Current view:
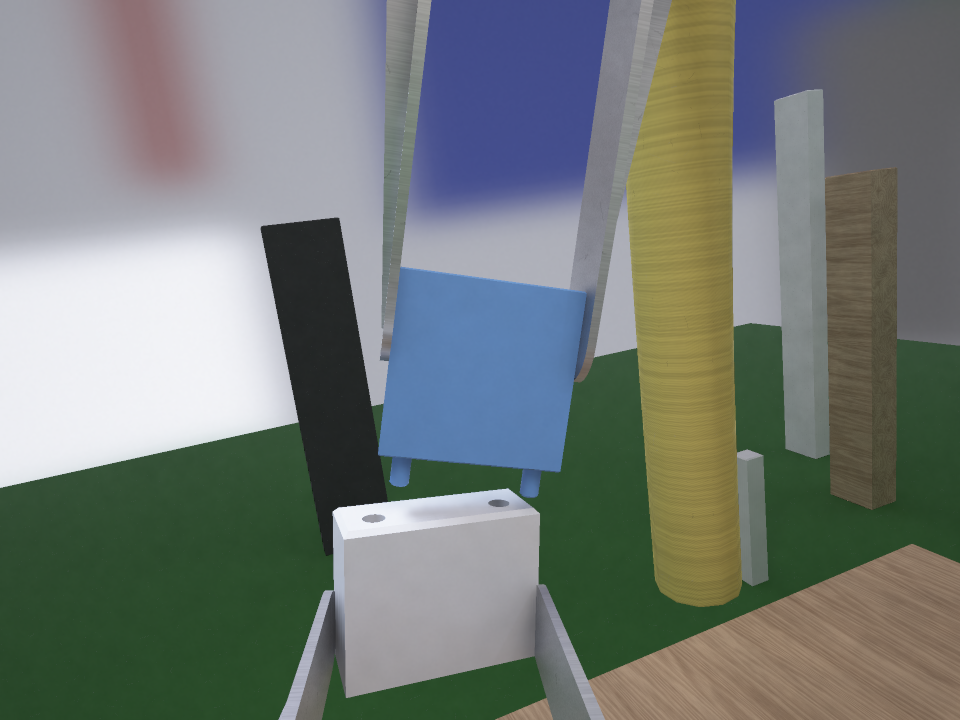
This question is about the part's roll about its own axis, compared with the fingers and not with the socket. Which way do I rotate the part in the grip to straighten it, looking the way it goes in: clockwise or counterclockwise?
counterclockwise
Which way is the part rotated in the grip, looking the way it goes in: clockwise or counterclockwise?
clockwise
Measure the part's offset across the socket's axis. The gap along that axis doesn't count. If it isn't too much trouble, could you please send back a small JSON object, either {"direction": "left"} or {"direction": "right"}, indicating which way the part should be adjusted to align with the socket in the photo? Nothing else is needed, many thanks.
{"direction": "left"}
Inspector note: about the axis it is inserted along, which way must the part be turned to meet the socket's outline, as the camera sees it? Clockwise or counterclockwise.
counterclockwise
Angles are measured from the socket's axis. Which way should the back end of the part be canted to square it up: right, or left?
It should be canted left.
